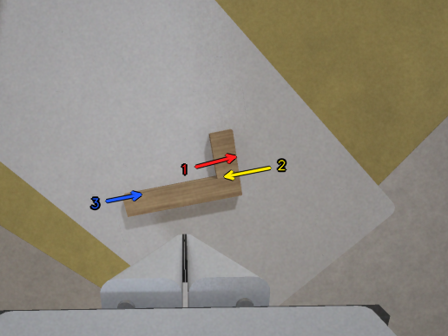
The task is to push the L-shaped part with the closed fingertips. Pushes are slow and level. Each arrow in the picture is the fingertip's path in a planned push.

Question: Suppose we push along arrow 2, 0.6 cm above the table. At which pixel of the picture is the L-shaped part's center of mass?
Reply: (193, 183)

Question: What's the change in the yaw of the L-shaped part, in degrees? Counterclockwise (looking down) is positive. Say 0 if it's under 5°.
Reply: 0
